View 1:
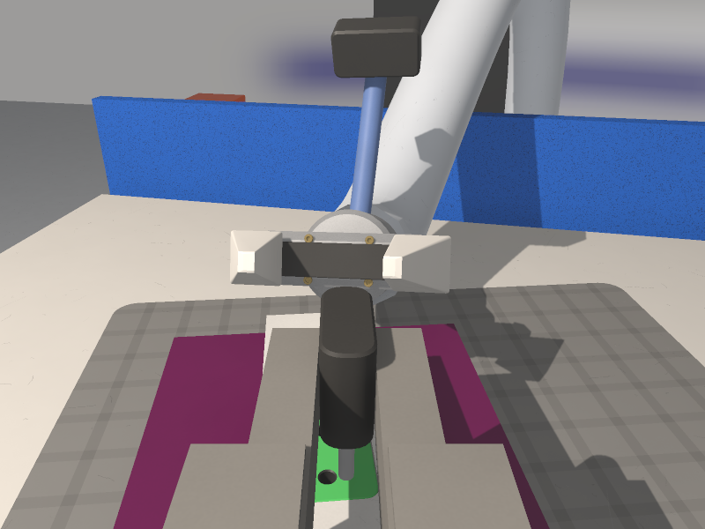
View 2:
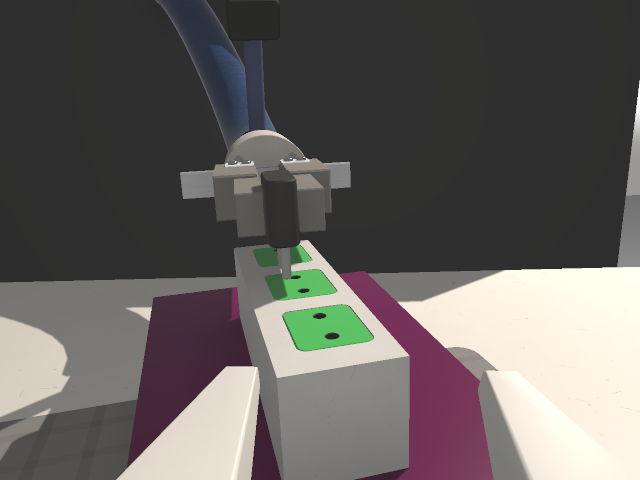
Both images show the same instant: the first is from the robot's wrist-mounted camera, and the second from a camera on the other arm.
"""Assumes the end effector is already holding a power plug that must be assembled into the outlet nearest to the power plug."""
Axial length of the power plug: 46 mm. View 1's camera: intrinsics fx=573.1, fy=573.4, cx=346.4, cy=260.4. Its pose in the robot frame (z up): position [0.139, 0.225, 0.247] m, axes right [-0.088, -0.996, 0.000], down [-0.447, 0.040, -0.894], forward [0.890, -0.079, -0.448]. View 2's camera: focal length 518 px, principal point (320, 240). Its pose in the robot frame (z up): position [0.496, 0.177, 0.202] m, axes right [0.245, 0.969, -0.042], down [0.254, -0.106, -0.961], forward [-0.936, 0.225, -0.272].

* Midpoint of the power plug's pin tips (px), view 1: (345, 450)
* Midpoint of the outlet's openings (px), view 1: (325, 452)
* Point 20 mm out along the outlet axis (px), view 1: (324, 401)
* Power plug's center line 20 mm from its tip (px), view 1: (346, 397)
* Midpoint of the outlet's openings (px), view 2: (299, 283)
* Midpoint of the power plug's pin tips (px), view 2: (284, 271)
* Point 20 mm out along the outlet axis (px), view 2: (297, 243)
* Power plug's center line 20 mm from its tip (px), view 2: (281, 231)
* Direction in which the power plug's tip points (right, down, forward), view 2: [0.05, 0.96, 0.28]
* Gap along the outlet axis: 5.2 mm
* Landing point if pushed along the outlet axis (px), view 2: (285, 281)
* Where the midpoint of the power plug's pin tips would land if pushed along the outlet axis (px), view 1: (345, 463)
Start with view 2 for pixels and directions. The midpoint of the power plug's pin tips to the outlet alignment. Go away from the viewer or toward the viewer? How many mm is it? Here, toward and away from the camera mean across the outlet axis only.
3.9 mm toward
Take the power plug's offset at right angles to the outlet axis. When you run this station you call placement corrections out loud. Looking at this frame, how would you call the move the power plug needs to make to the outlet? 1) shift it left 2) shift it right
2
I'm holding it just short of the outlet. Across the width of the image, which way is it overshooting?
To the left.
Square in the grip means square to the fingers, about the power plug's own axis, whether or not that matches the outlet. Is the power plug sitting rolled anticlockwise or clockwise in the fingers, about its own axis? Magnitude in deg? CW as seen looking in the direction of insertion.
1.0 degrees anticlockwise
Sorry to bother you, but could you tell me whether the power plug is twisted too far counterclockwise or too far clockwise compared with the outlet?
Clockwise
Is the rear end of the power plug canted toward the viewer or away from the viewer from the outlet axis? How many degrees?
0.3 degrees toward
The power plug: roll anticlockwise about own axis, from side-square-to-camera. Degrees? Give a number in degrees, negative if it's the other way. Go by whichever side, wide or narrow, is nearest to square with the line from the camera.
4.9
